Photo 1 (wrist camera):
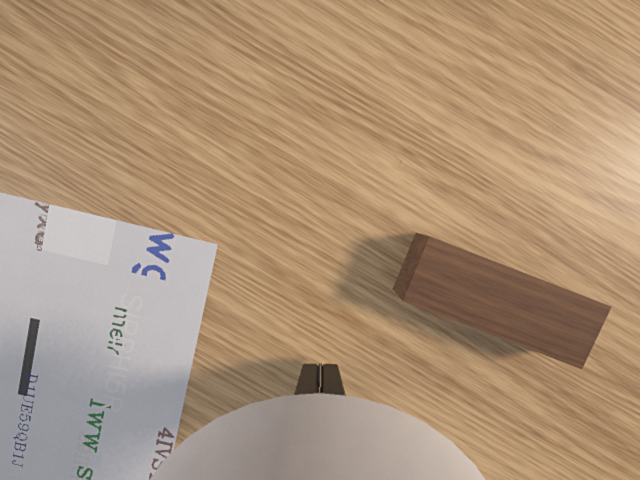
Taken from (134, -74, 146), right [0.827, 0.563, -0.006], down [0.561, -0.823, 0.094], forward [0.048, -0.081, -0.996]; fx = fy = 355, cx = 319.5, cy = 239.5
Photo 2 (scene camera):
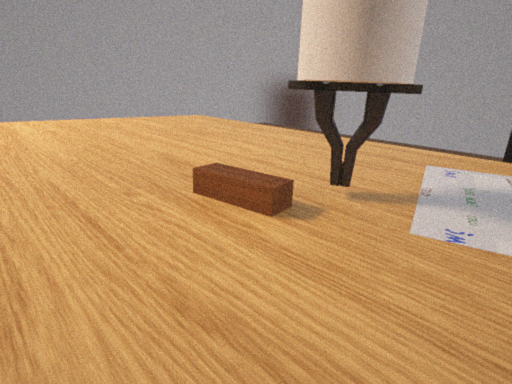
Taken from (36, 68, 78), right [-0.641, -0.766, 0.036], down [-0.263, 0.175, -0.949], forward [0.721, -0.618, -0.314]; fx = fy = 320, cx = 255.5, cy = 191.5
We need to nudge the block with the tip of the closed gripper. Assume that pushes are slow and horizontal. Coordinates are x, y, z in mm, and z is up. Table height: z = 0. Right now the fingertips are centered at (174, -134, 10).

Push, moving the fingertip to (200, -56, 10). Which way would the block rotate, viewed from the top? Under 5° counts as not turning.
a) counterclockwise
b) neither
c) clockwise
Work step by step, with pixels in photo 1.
The push goes from (319, 389) to (491, 264).
In photo 1, it goes mostly right.
The center of mass is at (494, 297).
The push's line passes above the center of mass.
Pushing right, above the center of mass, turns it clockwise.
Answer: c
